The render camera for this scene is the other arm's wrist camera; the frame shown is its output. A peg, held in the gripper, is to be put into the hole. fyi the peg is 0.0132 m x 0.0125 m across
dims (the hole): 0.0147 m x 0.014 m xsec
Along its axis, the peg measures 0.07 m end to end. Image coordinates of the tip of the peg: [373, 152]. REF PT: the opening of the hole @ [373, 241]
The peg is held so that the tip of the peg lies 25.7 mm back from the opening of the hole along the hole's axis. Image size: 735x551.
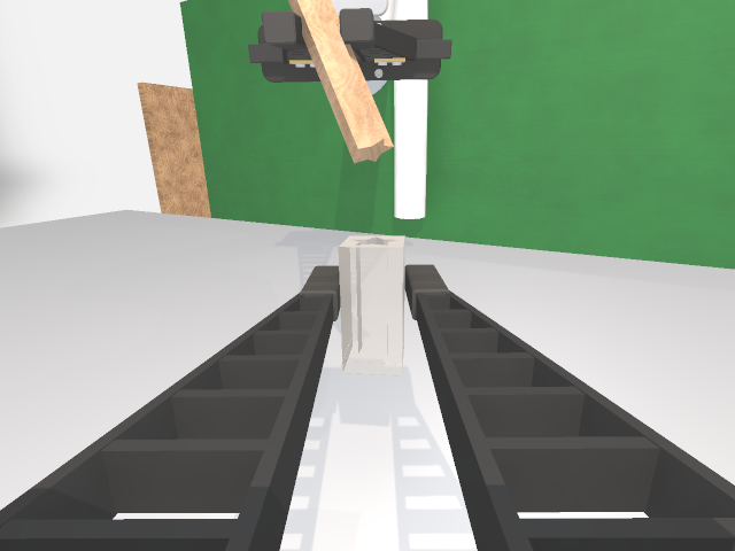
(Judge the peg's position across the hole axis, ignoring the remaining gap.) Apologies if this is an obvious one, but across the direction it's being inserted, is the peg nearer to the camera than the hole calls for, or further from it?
further
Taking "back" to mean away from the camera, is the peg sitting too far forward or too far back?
too far back
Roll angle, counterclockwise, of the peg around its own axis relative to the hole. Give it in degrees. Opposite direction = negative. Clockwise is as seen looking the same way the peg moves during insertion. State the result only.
5
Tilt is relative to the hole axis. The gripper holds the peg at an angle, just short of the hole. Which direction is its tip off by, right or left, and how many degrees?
Right, 20 degrees
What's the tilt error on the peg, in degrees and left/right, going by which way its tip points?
20° right
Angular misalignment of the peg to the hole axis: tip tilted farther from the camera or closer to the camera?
closer
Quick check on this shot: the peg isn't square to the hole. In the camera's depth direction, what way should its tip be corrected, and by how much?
Away from the camera, 25°
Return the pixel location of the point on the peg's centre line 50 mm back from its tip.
[317, 18]
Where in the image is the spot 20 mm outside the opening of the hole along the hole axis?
[373, 171]
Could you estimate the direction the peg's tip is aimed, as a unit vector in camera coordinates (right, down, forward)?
[0.36, 0.92, -0.17]
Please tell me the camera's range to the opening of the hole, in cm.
11.6 cm
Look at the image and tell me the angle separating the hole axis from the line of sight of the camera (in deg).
80 degrees
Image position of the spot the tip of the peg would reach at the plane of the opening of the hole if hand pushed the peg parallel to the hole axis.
[374, 236]
